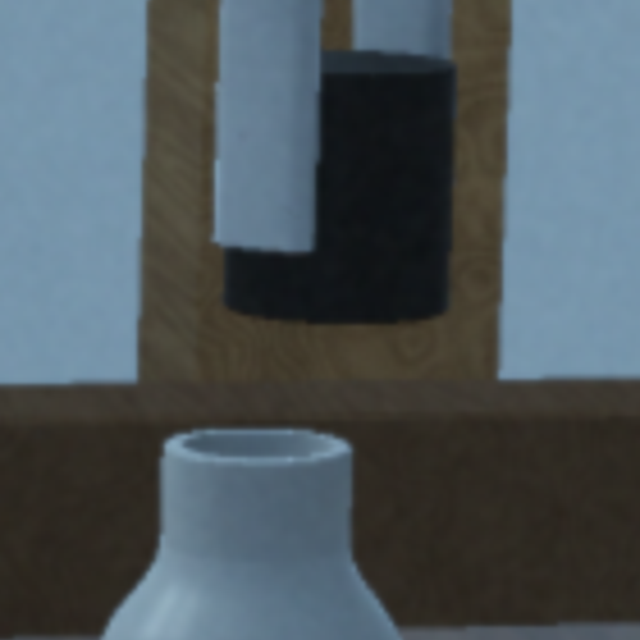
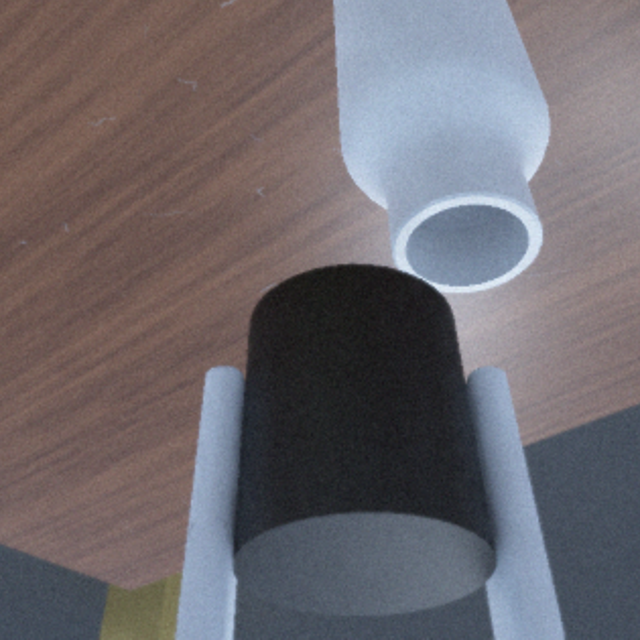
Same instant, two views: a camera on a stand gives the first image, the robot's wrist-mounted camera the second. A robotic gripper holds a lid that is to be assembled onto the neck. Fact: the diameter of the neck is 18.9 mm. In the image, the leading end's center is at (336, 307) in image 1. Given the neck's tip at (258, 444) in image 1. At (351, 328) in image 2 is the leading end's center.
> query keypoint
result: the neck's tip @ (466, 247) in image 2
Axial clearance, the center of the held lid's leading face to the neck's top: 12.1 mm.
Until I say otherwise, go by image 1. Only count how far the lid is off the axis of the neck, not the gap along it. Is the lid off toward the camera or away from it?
away

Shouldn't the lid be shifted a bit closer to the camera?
Yes

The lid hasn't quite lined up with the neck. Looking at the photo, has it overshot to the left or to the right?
It has overshot to the right.

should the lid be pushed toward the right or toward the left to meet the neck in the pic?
toward the left

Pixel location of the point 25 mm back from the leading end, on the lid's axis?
(344, 67)

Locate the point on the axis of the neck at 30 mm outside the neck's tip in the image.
(267, 150)

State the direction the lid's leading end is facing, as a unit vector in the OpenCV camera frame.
[-0.05, 0.99, 0.10]

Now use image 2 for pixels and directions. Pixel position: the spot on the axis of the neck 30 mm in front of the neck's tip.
(516, 482)

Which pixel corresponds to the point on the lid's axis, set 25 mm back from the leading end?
(363, 562)

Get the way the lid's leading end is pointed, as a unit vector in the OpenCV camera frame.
[0.00, -0.66, 0.75]

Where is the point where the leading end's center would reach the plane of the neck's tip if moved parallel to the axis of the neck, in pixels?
(347, 248)

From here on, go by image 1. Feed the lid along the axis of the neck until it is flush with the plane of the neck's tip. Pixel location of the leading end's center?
(332, 423)
